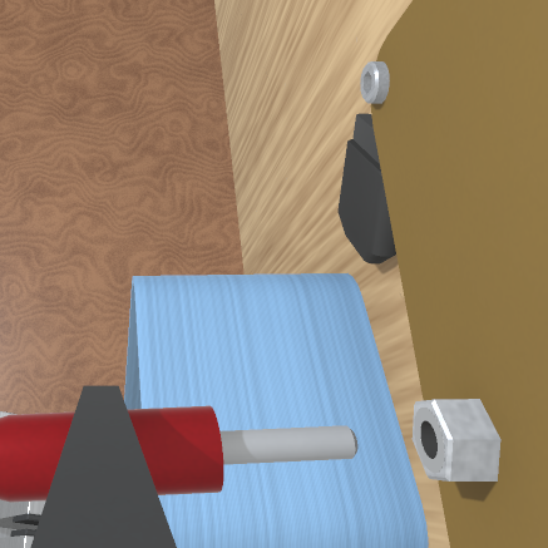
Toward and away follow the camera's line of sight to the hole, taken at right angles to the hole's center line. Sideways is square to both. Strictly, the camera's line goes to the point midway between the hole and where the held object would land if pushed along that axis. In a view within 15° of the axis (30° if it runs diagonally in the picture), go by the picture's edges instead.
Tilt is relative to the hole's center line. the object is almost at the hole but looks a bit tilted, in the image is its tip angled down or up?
its tip is angled up.

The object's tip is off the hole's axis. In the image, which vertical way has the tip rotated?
Up

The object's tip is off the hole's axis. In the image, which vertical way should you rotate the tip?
Down

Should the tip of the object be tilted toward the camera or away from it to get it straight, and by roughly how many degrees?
Toward the camera, 2.1°

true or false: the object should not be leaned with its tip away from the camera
true

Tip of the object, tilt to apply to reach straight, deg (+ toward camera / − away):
2.1°

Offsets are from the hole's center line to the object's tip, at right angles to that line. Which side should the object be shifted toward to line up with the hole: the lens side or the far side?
the lens side

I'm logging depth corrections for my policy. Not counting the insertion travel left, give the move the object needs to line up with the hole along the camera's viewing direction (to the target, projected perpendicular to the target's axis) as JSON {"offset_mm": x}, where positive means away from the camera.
{"offset_mm": -4}
